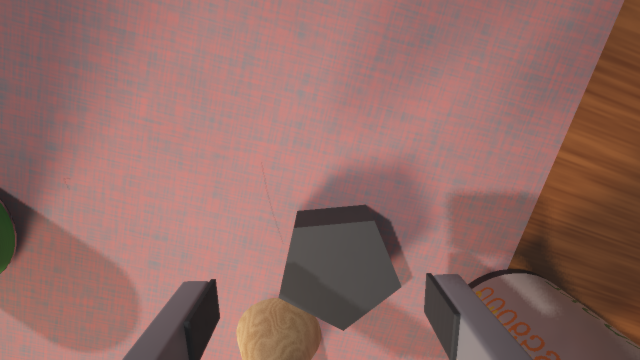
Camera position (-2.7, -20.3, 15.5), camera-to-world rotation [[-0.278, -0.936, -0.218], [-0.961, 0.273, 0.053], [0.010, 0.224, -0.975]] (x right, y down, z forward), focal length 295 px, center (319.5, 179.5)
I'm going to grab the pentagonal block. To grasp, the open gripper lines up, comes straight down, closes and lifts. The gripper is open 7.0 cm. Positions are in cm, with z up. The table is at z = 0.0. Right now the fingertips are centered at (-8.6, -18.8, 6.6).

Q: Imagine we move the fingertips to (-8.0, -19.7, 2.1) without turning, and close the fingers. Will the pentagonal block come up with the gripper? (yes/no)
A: yes
